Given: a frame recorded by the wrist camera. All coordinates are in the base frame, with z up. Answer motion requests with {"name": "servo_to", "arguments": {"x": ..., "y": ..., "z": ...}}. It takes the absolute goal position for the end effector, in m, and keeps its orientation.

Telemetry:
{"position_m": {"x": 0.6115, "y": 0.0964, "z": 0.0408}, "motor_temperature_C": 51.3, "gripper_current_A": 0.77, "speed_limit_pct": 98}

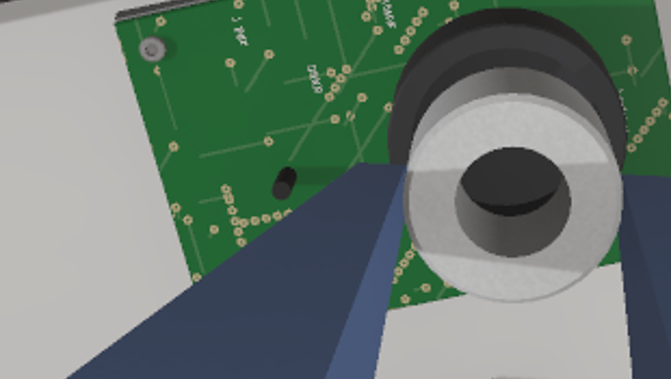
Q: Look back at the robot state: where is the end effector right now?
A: {"x": 0.6115, "y": 0.0964, "z": 0.0408}

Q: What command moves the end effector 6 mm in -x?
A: {"name": "servo_to", "arguments": {"x": 0.6055, "y": 0.0964, "z": 0.0408}}
